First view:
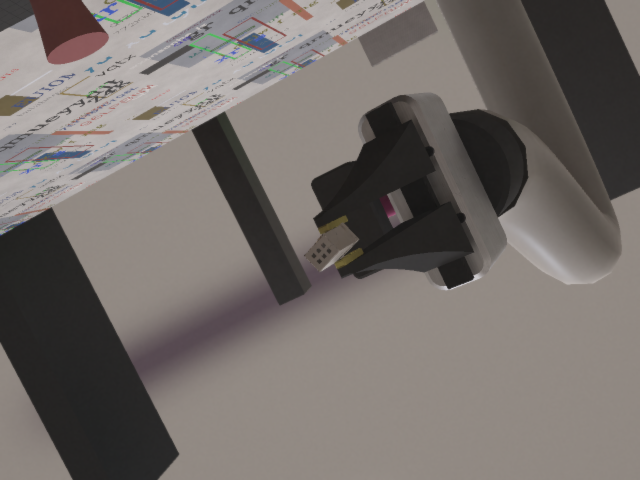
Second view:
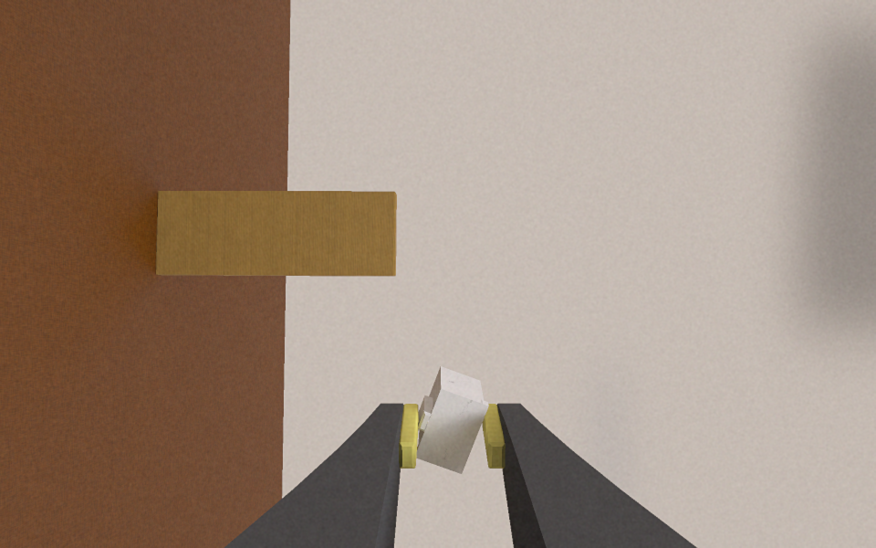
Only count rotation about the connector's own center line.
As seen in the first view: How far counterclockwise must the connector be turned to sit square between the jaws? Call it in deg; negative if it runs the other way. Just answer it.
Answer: -20
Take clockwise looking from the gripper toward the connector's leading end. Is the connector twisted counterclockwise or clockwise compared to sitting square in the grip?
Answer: clockwise
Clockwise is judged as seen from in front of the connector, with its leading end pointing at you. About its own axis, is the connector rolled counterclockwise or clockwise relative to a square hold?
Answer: counterclockwise
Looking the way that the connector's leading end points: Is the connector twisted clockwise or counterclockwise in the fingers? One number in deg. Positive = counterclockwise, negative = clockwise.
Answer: -20
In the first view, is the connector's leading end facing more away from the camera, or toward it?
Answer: toward
